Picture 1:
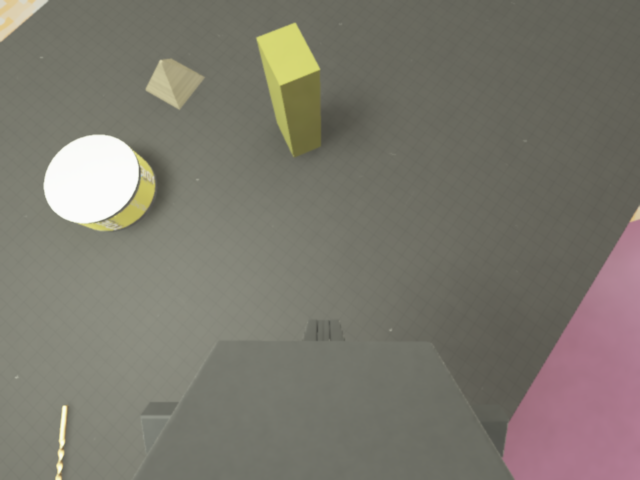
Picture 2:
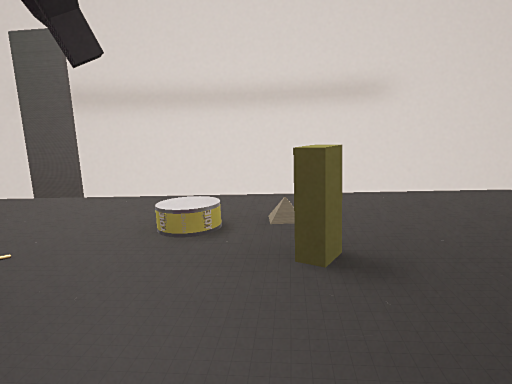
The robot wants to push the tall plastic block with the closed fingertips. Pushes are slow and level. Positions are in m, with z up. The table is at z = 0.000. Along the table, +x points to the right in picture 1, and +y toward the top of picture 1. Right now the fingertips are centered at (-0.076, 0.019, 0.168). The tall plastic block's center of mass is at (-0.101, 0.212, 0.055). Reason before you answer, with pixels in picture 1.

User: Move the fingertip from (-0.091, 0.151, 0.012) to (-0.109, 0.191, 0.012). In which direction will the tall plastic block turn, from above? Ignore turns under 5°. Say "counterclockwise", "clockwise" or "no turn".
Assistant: Center of mass: (294, 101)
Path: (308, 184) to (290, 147)
Looking along the push, its line passes 0.015 m left of the center of mass.
Pushing on the left turns it clockwise.
Answer: clockwise
